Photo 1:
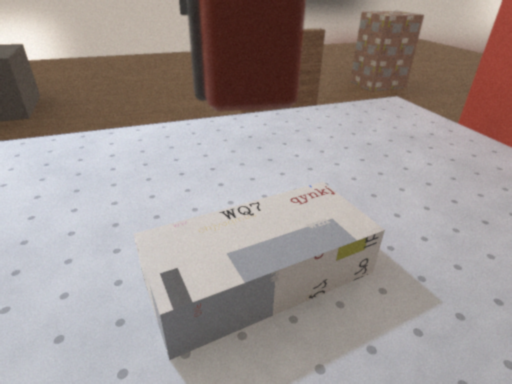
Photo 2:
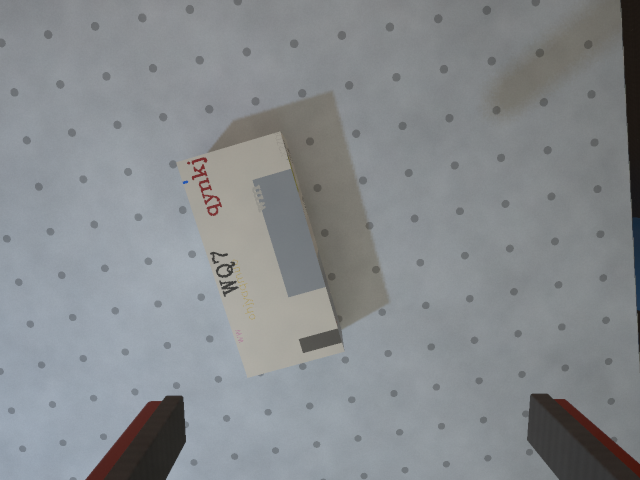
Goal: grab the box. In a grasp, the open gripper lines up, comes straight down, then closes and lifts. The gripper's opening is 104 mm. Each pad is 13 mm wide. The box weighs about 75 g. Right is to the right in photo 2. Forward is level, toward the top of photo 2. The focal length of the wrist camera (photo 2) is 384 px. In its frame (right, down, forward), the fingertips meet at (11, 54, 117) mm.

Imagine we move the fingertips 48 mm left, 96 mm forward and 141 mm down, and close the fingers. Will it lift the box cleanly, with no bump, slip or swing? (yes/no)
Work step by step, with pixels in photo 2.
Open fingertips: (180, 145) and (344, 144)
Their height above the table: 8 mm
Way in: clear.
The fingers overlap it by 28 mm from their tips.
They only catch its edge, so the first finger pushes it aside.
Answer: no

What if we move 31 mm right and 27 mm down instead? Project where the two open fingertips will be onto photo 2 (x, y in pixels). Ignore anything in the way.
(292, 376) and (572, 374)

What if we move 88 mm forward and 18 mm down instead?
(192, 129) and (517, 126)

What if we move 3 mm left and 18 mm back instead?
(177, 473) and (513, 472)

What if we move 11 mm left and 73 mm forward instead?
(134, 176) and (508, 173)

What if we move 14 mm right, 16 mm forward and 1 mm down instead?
(229, 369) and (576, 367)

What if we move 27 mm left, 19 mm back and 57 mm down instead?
(171, 382) and (398, 381)

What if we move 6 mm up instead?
(178, 431) and (538, 429)
